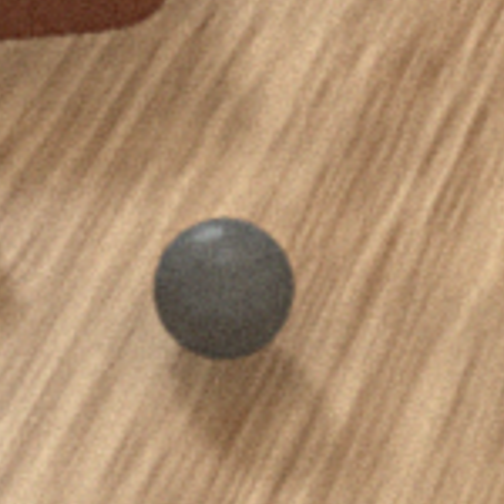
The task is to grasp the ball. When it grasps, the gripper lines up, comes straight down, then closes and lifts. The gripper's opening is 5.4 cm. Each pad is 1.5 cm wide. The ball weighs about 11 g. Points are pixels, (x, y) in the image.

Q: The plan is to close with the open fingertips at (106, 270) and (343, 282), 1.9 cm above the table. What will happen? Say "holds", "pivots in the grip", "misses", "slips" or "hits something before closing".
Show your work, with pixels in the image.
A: Way in: clear.
The fingers overlap it by 1.3 cm from their tips.
Width at the pads: 3.1 cm
Once gripped, the pads press on it about 10° from head-on.
Weight: about 11 g
Center of mass: (223, 289), 0.1 cm horizontally from the middle of where it's gripped
The pads can hold that.
Answer: holds
